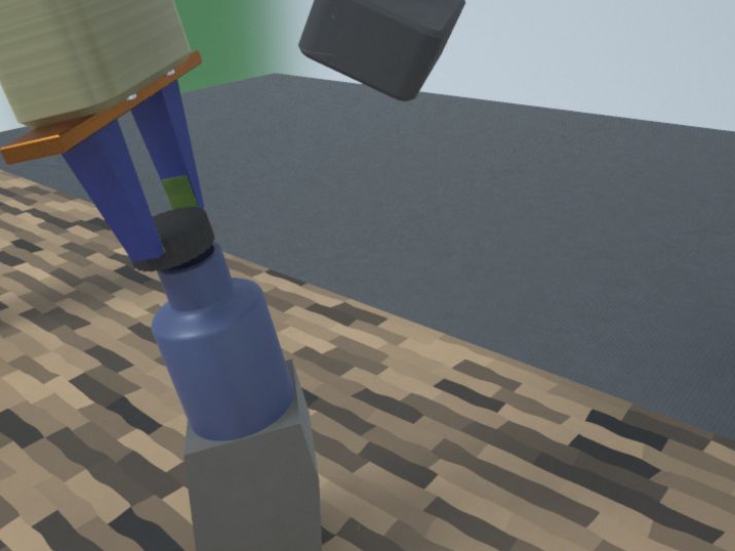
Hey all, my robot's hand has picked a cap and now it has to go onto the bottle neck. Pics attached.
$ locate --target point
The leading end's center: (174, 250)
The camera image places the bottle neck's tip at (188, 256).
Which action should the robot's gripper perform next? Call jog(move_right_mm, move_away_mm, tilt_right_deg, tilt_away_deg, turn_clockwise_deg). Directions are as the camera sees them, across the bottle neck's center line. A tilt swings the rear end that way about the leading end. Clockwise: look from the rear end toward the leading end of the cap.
jog(4.7, 4.4, 1, 0, 0)
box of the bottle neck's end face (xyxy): [156, 241, 219, 272]
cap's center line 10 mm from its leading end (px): (166, 229)
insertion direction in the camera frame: [0.25, 0.88, 0.40]
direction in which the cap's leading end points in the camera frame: [0.27, 0.88, 0.40]
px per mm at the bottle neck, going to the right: 2.3
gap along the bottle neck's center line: 6 mm
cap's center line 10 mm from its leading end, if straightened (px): (166, 229)
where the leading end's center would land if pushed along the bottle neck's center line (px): (179, 263)
